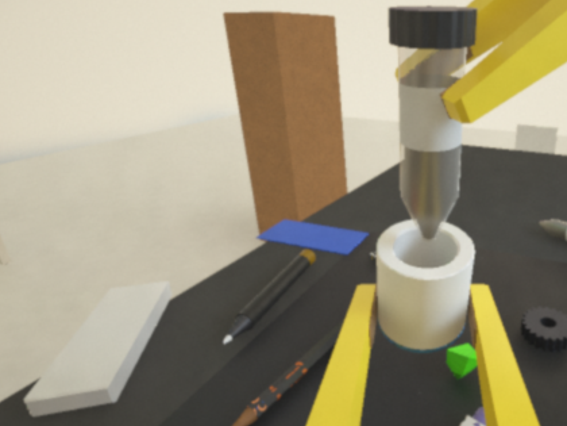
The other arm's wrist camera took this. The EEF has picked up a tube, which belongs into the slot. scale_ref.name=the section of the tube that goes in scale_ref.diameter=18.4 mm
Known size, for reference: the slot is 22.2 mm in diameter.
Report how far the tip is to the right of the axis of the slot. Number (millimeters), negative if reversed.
0.9

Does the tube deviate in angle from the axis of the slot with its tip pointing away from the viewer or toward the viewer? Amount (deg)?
toward, 3°

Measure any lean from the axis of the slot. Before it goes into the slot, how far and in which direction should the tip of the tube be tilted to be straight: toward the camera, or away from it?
3° away from the camera

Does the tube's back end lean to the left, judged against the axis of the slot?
yes

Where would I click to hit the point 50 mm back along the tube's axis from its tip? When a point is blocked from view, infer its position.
(431, 88)

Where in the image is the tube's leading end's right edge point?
(435, 238)

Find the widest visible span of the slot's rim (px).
65 px

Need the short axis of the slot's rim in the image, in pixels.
40 px

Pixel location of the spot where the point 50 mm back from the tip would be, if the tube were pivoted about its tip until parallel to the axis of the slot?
(437, 91)

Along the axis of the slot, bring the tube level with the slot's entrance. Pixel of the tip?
(428, 244)

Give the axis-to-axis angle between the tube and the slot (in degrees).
4°
